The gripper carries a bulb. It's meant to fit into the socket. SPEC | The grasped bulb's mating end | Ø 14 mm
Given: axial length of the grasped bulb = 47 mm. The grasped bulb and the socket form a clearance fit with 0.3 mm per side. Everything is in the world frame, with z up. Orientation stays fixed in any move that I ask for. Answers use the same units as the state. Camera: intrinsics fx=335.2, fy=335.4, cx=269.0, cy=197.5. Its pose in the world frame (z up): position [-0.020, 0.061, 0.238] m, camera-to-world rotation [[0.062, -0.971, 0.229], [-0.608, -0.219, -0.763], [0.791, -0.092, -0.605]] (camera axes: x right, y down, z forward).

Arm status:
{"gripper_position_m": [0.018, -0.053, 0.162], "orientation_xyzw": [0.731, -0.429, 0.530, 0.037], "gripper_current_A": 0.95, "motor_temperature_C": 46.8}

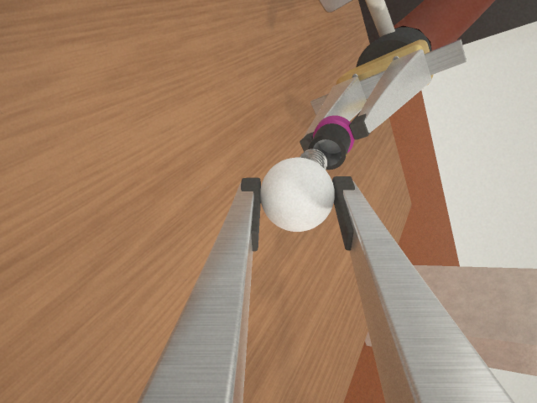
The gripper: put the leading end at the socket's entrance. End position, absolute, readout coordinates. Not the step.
[0.024, -0.060, 0.165]
